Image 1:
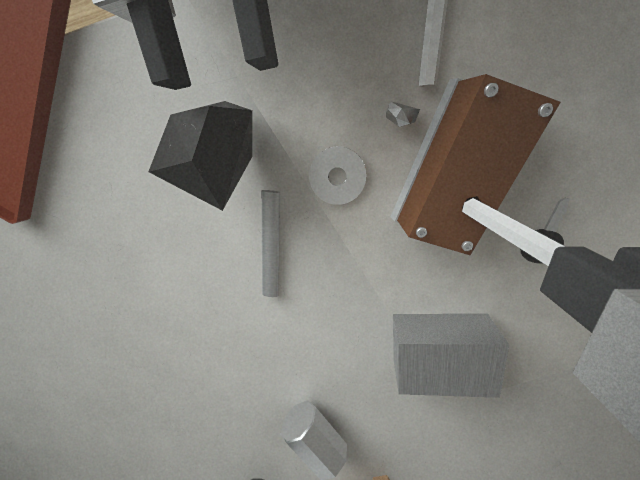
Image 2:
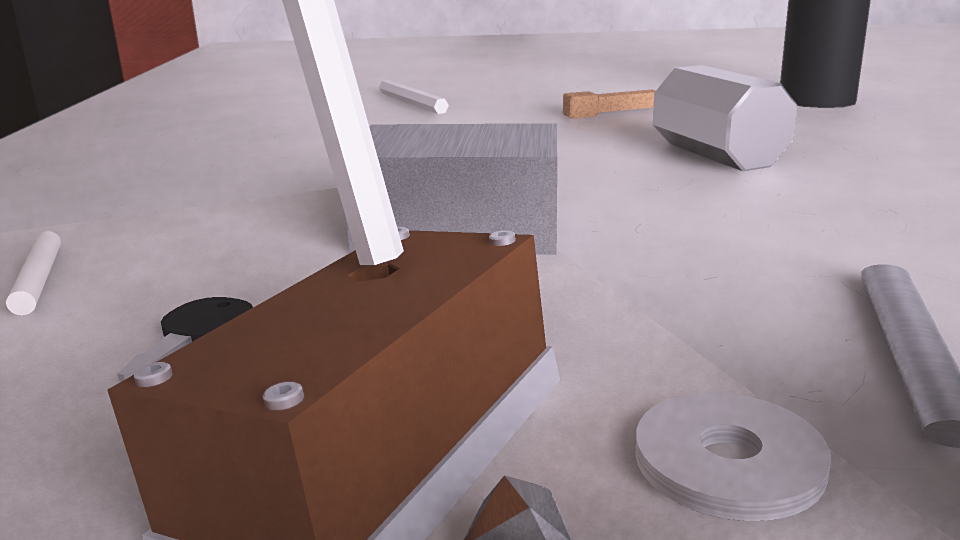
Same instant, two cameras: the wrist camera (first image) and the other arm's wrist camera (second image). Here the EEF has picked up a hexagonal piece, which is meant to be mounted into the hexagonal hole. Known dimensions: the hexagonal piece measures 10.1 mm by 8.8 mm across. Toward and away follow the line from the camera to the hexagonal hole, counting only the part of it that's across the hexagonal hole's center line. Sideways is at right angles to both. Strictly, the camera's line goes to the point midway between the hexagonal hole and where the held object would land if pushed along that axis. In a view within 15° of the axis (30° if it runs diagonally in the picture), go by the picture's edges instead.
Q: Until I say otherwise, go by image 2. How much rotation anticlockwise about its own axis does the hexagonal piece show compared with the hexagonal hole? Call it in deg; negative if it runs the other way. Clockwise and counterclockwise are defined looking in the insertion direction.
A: 17
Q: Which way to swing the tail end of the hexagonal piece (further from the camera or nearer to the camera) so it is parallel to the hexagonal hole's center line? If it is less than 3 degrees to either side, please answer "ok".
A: nearer
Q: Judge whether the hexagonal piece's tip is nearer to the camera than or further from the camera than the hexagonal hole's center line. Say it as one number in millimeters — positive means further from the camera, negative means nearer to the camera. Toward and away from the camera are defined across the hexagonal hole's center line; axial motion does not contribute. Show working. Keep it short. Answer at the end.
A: Image 2: leading end at (381, 257), hexagonal hole at (373, 271)
Image 1: leading end at (470, 206), hexagonal hole at (472, 205)
Let g be the gap along the axis, d the offset away from image 2's camera, and s the offset to the right in image 2
s ≈ 2.3 mm
In image 2 it looks 2.7 mm out along the axis: 0.95 g + 0.32 d = 2.7
In image 1 it looks 1.1 mm across the axis (down is positive): 0.64 d + 0.77 s = 1.1
Solving: g = 3.2 mm, d = -1.0 mm
Answer: -1.0
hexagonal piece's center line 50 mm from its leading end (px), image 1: (544, 249)
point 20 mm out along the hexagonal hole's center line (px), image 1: (491, 217)
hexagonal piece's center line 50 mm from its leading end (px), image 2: (316, 28)
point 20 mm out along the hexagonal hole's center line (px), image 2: (357, 184)
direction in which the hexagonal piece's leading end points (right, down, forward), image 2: [0.23, 0.94, 0.26]
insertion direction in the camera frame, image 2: [0.12, 0.93, 0.33]
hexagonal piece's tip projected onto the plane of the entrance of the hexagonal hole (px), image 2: (384, 271)
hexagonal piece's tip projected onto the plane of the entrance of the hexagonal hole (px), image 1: (468, 205)
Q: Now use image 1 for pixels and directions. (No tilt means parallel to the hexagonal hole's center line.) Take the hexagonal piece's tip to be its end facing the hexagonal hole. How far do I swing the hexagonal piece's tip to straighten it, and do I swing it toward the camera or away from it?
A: 7°, away from the camera
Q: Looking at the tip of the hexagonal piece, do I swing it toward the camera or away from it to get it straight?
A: Away
